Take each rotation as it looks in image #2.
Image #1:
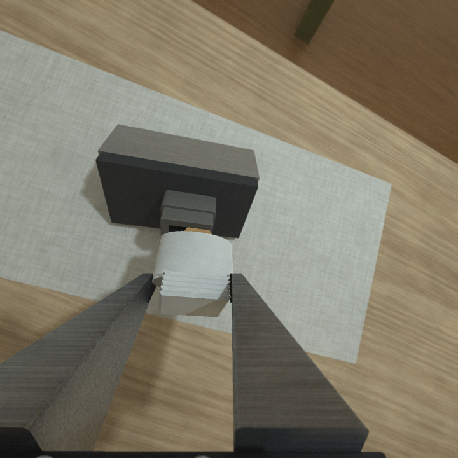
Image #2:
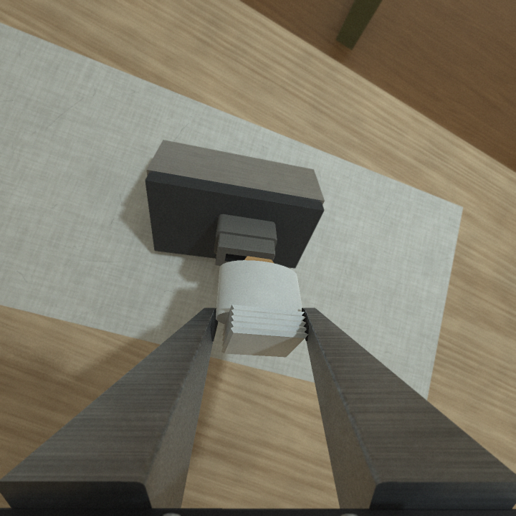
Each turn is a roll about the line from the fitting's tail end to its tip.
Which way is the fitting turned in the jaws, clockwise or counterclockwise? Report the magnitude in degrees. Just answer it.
15.0° clockwise
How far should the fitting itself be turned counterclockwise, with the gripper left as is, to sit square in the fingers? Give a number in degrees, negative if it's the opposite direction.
+15.0
